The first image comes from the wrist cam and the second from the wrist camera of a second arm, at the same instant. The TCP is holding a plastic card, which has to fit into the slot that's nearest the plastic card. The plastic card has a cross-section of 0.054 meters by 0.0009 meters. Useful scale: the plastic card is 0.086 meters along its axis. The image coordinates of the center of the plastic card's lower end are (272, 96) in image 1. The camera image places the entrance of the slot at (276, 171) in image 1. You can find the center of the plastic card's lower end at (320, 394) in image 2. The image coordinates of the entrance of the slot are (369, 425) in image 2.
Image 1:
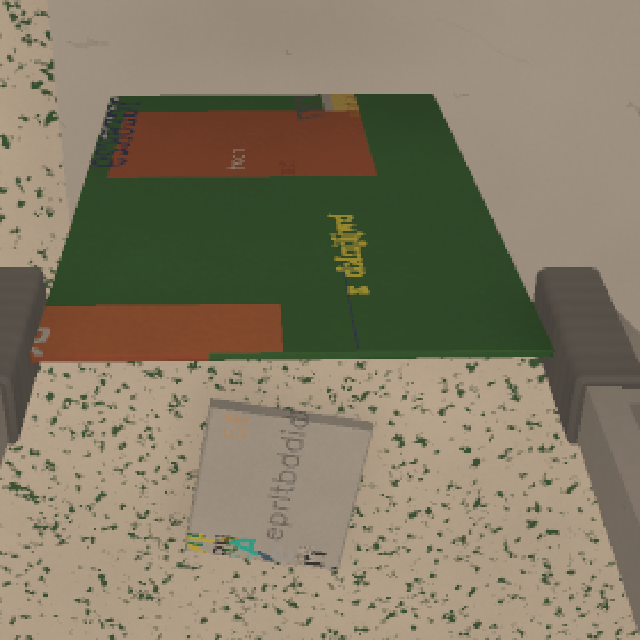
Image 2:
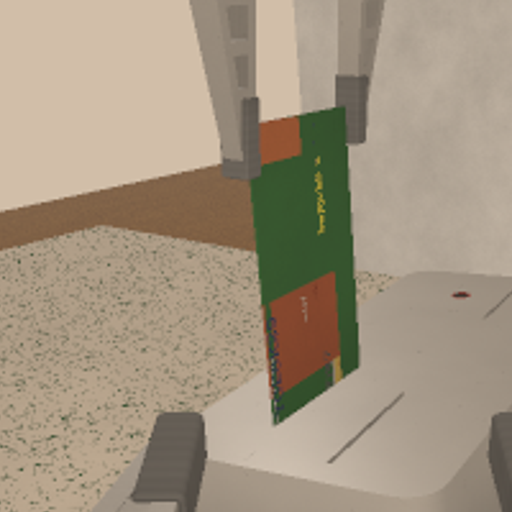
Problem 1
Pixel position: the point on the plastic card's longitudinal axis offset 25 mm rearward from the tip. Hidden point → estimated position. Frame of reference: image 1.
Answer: (276, 149)
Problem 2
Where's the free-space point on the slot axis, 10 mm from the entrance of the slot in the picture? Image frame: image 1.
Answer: (276, 193)
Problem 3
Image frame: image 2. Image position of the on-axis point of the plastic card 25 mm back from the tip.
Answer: (314, 319)
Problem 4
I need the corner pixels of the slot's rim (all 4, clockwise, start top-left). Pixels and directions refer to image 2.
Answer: (327, 461), (401, 392), (406, 393), (332, 462)
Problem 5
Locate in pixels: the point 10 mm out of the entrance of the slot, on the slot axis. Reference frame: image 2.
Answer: (368, 396)
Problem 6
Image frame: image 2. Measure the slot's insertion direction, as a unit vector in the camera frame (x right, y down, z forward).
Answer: [0.06, 0.92, 0.38]
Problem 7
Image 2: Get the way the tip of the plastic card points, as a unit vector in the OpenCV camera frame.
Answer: [0.07, 0.93, 0.36]
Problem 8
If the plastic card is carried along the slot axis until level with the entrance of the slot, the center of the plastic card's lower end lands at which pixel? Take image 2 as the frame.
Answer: (321, 417)
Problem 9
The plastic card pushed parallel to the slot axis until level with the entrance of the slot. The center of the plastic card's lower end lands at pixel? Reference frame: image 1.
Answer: (272, 81)
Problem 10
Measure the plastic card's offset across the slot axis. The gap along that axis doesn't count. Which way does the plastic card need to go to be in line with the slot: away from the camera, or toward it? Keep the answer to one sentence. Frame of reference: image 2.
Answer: It needs to go toward the camera.
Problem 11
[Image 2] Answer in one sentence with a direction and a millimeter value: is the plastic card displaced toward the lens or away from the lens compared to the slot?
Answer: It is displaced 8 mm away from the lens.
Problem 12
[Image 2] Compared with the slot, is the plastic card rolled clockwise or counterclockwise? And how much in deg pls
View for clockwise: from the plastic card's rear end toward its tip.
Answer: 1° clockwise
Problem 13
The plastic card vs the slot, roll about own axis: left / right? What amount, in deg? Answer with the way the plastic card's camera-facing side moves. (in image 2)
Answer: 1° left
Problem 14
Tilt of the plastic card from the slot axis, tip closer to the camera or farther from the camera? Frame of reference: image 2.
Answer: Closer
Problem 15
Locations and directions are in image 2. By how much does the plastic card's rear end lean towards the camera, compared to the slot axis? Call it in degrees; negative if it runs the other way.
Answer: -2
